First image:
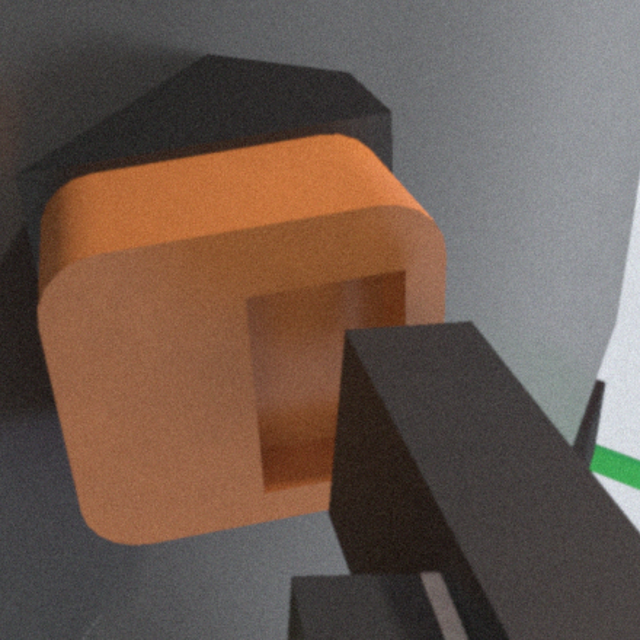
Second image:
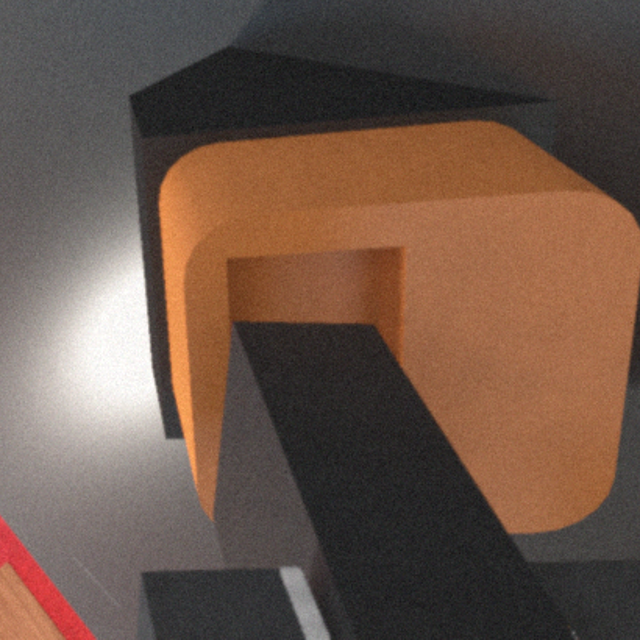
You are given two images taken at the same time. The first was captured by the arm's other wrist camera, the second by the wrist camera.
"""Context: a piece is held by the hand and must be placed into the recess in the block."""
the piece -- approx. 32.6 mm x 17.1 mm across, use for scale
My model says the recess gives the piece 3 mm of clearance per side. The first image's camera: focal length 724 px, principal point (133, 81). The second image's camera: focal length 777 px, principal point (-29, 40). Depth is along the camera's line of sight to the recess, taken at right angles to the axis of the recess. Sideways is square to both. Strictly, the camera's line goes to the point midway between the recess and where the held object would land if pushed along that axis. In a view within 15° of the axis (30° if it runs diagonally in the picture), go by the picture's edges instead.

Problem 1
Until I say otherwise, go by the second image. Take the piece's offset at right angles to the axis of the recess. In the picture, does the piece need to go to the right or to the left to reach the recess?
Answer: It needs to go to the right.
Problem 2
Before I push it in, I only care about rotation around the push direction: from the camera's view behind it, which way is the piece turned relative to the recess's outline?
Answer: Clockwise
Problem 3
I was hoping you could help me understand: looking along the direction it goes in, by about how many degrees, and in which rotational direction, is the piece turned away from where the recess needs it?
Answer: 7° clockwise
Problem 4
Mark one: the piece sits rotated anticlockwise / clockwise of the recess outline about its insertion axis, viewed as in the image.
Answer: clockwise
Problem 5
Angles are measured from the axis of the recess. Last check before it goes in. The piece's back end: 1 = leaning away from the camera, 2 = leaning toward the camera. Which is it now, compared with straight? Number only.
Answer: 1
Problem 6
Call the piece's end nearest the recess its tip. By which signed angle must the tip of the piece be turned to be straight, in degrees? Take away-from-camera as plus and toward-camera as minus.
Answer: +2°
